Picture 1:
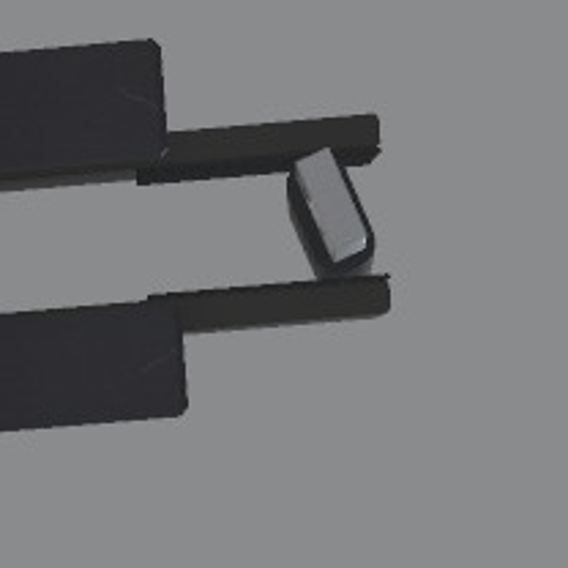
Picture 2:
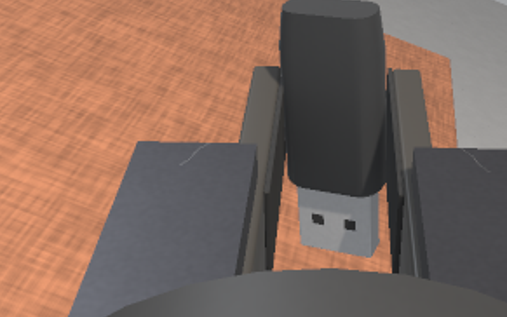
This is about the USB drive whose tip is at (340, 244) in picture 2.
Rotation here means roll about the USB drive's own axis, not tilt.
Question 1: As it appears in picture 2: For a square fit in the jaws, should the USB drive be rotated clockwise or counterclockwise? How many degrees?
20° counterclockwise
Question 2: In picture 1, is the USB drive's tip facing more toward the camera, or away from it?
toward
